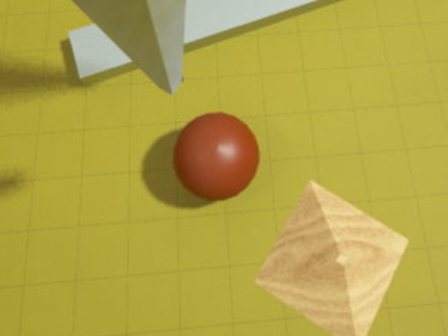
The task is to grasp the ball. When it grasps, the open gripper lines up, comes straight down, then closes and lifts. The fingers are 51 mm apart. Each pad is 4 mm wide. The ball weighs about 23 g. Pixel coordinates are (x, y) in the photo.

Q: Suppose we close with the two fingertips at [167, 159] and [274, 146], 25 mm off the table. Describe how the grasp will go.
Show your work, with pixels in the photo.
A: Way in: clear.
The fingers overlap it by 17 mm from their tips.
Width at the pads: 39 mm
Once gripped, the pads press on it about 10° from head-on.
Weight: about 23 g
Center of mass: [216, 155], 0 mm horizontally from the middle of where it's gripped
The pads can hold that.
Answer: It's held firmly, and lifts cleanly.
